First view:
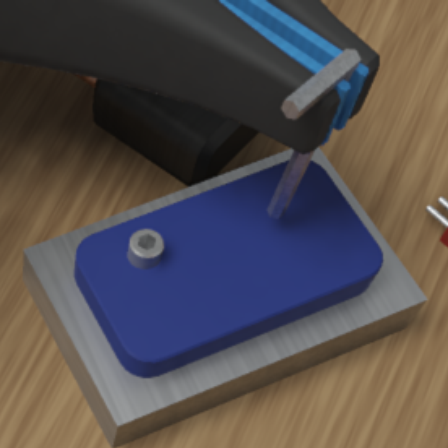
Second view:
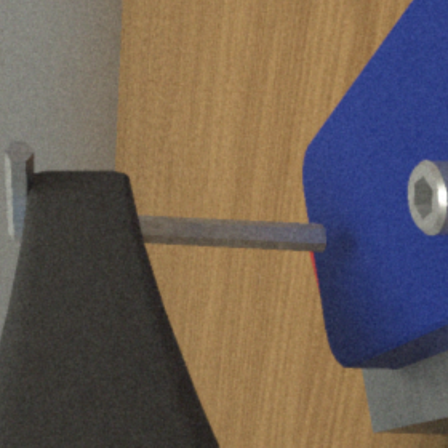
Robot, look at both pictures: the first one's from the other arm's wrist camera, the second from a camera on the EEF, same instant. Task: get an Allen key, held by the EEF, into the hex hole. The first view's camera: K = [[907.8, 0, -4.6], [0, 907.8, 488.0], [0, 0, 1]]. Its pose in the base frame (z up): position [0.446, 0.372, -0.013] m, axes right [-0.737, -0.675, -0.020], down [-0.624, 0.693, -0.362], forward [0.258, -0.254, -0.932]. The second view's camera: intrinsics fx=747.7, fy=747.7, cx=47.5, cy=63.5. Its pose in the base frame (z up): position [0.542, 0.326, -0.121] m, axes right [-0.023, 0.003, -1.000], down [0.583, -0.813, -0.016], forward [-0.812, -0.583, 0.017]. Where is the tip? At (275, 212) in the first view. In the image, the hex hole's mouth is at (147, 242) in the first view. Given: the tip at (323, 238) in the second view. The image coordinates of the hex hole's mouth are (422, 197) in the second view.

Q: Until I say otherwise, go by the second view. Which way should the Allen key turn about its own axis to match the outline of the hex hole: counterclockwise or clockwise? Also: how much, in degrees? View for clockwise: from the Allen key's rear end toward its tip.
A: clockwise, 20°

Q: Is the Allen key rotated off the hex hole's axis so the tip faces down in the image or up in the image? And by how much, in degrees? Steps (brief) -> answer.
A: Tip at (323, 238)
30 mm back along its center line: (64, 225)
If it were straight, that would be at (63, 232)
The difference has a component of 7.5 px up in the image
At about 8.78 px/mm, that's 7.5 / 8.78 = 0.9 mm
Its rear end leans asin(0.9 / 30) = 2° that way, so its tip points down in the image
Answer: down, 2°

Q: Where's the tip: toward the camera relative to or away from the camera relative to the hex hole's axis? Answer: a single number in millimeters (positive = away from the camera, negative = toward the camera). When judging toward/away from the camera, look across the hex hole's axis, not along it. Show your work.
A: The second view: tip at (323, 238), hex hole at (422, 197)
The first view: tip at (275, 212), hex hole at (147, 242)
Let g be the gap along the axis, d the offset away from the second view's camera, and s the offset downward in the second view
s ≈ 4.1 mm
In the second view it looks 10.5 mm out along the axis: 0.9 g + 0.43 d - 0.01 s = 10.5
In the first view it looks 21.7 mm across the axis (right is positive): 0.95 d - 0.31 s = 21.7
Solving: g = 0.2 mm, d = 24.2 mm
Answer: 24.2
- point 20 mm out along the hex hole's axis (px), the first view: (163, 165)
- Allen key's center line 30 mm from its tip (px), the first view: (332, 89)
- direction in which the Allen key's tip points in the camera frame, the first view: [0.00, 0.34, 0.94]
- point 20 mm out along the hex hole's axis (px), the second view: (186, 193)
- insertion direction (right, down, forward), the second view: [1.00, 0.02, -0.02]
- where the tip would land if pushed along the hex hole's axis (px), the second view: (325, 238)
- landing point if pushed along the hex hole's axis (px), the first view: (275, 213)
